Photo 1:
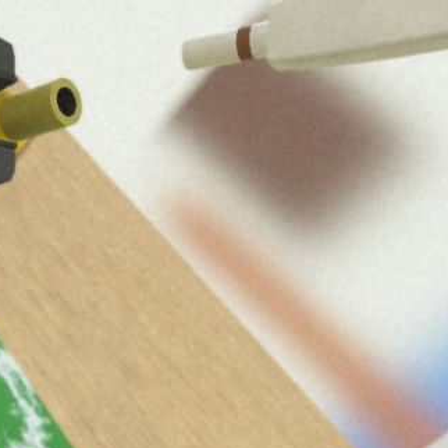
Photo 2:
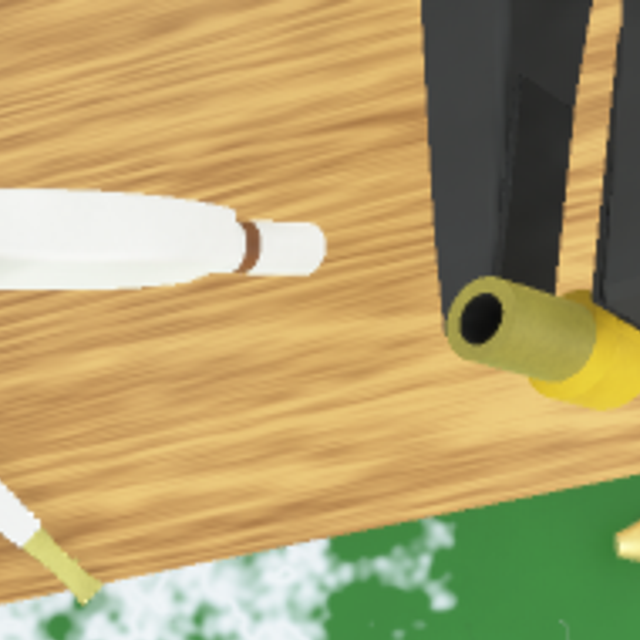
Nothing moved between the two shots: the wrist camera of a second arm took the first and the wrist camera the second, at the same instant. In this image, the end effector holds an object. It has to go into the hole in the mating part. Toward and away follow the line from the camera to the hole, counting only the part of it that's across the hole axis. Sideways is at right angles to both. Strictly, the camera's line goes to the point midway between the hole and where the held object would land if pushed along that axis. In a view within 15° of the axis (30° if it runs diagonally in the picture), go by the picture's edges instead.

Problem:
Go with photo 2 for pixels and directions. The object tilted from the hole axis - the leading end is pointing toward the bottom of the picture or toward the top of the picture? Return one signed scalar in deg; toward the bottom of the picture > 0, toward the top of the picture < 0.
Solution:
-10
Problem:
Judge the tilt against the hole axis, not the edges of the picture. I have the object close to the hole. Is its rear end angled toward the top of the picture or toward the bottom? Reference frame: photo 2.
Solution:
Bottom
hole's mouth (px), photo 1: (66, 101)
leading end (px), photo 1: (187, 55)
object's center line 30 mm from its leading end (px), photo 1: (423, 7)
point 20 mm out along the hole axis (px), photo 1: (163, 69)
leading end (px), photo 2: (308, 249)
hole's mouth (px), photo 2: (480, 318)
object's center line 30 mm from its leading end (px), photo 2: (46, 241)
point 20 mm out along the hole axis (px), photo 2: (346, 279)
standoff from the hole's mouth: 25.4 mm
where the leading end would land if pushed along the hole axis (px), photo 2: (481, 301)
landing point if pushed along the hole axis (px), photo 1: (59, 98)
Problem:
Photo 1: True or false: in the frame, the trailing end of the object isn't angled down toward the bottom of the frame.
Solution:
False
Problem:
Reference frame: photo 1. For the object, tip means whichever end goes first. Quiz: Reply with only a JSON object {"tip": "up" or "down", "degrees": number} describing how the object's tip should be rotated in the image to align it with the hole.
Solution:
{"tip": "down", "degrees": 7}
